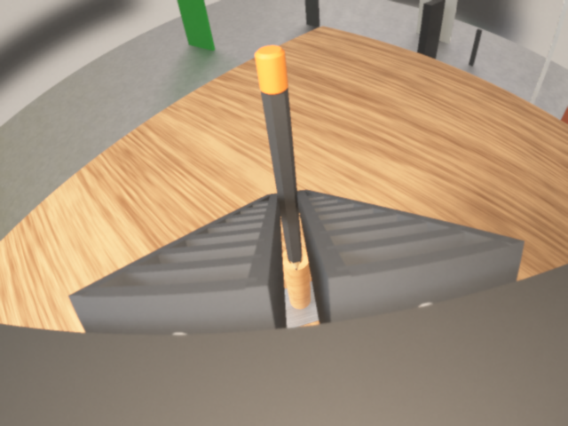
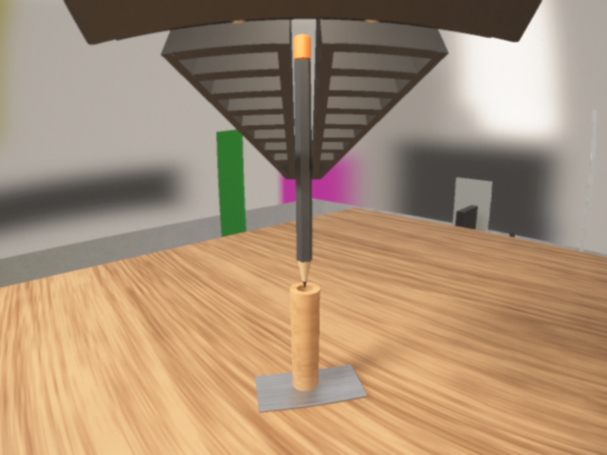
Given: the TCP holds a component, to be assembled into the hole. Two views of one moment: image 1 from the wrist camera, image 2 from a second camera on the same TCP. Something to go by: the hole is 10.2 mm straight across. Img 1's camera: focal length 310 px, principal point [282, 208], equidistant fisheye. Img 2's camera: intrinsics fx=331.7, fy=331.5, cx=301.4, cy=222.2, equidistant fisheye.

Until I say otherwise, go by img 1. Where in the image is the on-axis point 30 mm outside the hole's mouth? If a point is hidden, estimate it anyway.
[292, 232]

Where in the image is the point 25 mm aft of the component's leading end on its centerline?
[294, 249]

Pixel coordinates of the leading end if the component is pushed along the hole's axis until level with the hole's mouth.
[297, 274]

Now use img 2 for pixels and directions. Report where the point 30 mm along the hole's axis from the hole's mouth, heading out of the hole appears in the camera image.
[304, 241]

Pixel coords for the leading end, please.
[304, 287]

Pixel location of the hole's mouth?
[304, 288]

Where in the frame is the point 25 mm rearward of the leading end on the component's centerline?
[304, 245]

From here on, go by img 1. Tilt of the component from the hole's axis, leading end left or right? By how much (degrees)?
0°

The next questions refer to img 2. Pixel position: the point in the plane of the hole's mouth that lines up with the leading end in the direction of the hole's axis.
[304, 296]

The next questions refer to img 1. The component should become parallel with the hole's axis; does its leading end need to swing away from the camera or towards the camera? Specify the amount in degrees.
0°

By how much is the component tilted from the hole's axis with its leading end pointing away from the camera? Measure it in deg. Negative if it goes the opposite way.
0

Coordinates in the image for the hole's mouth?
[295, 257]

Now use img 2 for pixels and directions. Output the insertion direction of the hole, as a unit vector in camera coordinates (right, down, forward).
[0.01, 0.97, 0.24]

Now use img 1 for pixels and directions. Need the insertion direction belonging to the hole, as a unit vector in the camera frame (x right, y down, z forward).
[0.09, 0.61, 0.79]

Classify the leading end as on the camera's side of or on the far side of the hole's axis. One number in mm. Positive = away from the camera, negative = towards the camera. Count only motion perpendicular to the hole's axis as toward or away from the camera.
-11.8

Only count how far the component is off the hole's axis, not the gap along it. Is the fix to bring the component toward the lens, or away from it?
Away from the lens, 11.8 mm.

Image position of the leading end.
[296, 269]
